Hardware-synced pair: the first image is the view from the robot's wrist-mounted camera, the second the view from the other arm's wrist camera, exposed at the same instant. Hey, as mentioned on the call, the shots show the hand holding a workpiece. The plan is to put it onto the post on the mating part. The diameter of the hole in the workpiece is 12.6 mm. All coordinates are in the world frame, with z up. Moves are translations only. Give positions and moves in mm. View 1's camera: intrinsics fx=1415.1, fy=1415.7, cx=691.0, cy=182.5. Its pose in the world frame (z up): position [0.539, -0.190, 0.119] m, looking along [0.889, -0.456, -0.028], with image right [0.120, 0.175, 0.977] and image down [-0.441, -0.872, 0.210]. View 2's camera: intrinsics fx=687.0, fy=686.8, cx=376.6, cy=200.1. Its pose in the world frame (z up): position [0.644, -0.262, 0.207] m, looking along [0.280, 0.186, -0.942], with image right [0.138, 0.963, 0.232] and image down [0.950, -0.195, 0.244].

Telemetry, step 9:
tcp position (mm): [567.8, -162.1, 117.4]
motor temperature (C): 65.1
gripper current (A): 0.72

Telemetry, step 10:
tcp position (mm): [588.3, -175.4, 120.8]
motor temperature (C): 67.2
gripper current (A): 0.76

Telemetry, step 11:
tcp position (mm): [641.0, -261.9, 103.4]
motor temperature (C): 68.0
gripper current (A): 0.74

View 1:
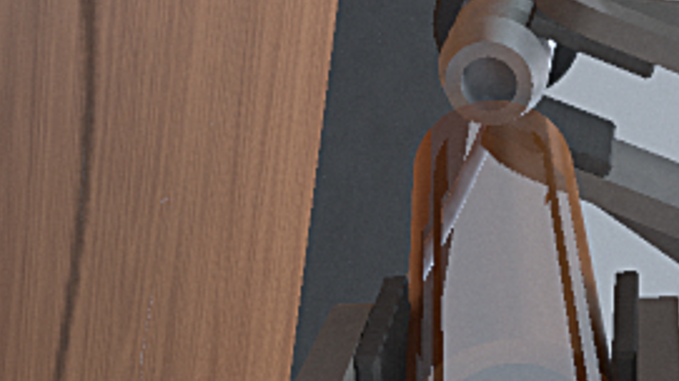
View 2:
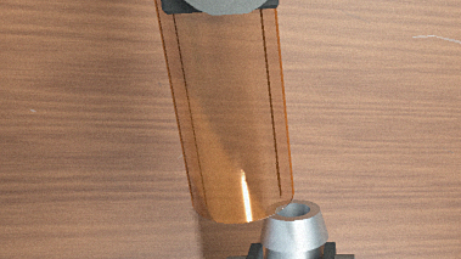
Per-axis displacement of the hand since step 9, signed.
[73.2, -99.8, -14.0]
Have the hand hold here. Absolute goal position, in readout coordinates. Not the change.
[641.0, -261.9, 103.4]
